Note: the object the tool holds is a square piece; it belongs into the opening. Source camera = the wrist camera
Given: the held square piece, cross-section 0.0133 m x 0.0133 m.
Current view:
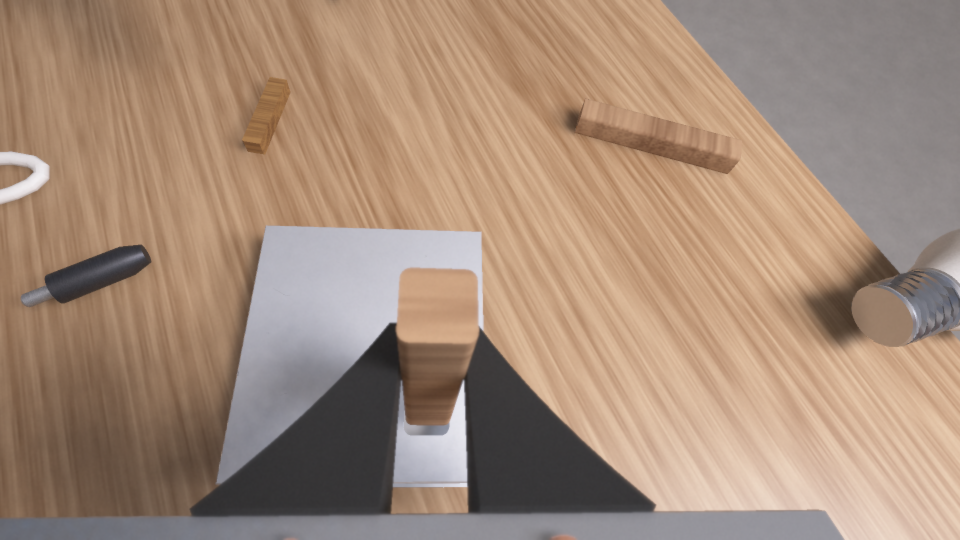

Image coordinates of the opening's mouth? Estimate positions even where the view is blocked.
[426, 412]
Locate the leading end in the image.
[428, 402]
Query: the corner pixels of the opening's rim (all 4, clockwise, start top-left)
[405, 389], [449, 389], [449, 435], [403, 435]
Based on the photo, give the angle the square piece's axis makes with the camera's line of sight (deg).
12 degrees
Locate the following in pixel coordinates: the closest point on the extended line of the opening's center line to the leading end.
[427, 399]
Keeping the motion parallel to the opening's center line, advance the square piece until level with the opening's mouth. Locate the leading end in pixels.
[428, 415]
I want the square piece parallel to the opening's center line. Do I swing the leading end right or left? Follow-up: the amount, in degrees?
right, 1 degree
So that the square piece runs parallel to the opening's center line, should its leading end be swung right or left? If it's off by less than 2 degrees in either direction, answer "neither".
neither
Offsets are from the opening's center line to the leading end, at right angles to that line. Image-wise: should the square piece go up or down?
Up
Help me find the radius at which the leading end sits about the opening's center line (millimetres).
1.1 mm
